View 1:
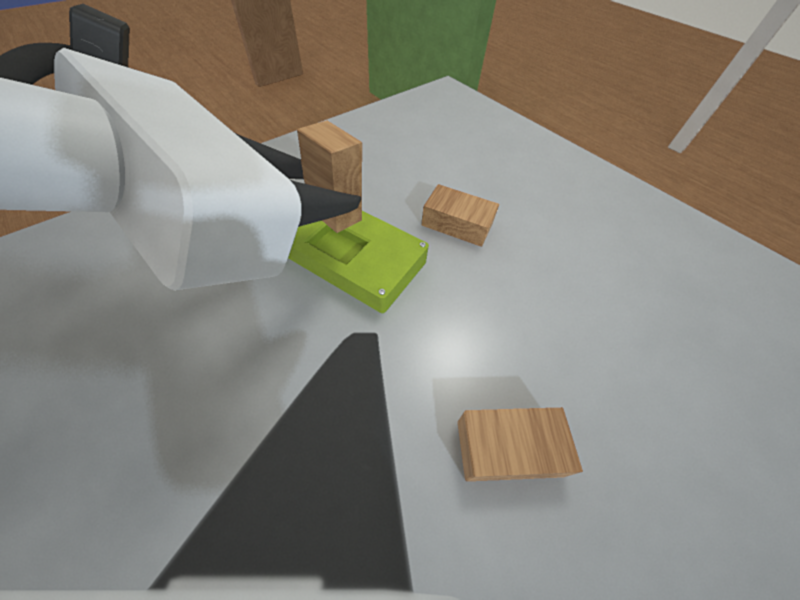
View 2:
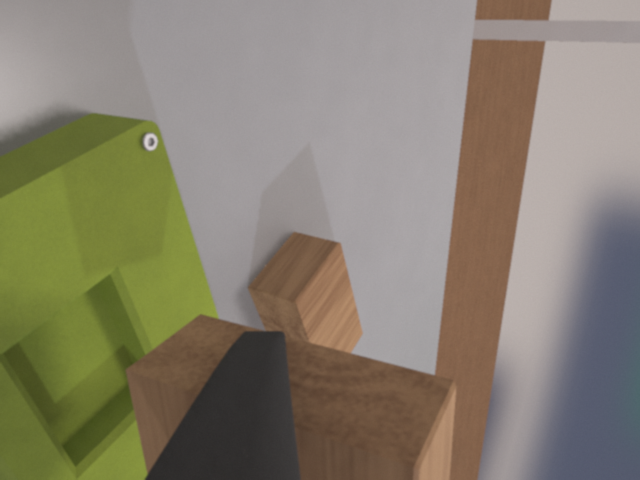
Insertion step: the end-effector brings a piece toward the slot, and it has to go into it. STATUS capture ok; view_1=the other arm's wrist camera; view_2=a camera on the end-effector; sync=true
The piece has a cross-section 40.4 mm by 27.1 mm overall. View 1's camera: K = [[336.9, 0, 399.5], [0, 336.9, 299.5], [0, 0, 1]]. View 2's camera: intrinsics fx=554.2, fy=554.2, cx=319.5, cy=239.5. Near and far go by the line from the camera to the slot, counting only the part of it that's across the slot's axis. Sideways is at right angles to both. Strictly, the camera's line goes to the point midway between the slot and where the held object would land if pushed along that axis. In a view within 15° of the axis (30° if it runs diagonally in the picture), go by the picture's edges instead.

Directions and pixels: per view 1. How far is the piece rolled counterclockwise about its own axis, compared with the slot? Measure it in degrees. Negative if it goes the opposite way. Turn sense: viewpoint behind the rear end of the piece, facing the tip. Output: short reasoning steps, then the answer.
Across its tip, its midline runs from (323, 221) to (346, 210)
Matched to the slot, that would run from (325, 222) to (344, 208)
So it's rolled about 12° clockwise
Final answer: -12

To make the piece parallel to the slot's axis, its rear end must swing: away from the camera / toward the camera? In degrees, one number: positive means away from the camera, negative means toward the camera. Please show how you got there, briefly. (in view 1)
Tip at (334, 215)
50 mm back along its center line: (331, 161)
If it were straight, that would be at (326, 164)
The difference has a component of 2.8 px away from the camera
At about 0.79 px/mm, that's 2.8 / 0.79 = 3.5 mm
Its rear end leans asin(3.5 / 50) = 4° that way, so its tip points toward the camera
Final answer: -4

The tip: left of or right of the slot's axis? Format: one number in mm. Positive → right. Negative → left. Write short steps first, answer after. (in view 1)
Tip at (334, 215), slot at (337, 240)
Gap along the axis ≈ 29.3 mm
Pushed straight in, it lands at (338, 239)
Its miss has a component of 1.7 px right
Scale that way ≈ 1.07 px/mm
Offset = 1.7 / 1.07 = 1.6 mm
Final answer: 1.6

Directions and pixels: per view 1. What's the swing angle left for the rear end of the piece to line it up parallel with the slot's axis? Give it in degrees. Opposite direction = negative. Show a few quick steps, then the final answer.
Tip at (334, 215)
50 mm back along its center line: (331, 161)
If it were straight, that would be at (326, 164)
The difference has a component of 4.7 px right
At about 1.34 px/mm, that's 4.7 / 1.34 = 3.5 mm
Its rear end leans asin(3.5 / 50) = 4° that way, so its tip points left
Final answer: 4

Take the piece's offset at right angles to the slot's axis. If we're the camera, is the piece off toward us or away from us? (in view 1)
away from us

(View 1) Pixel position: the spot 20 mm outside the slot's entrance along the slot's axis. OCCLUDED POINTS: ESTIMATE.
(334, 225)

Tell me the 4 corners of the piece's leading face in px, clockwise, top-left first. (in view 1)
(309, 210), (333, 199), (360, 221), (337, 232)

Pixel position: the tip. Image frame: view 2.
(174, 404)

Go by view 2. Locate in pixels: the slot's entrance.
(97, 373)

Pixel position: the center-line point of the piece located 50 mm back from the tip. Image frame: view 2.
(347, 465)

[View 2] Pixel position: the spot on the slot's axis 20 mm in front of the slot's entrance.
(144, 398)

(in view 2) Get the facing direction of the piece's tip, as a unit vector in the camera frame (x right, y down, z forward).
[-0.89, -0.15, 0.43]

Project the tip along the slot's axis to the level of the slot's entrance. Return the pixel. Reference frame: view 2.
(102, 368)
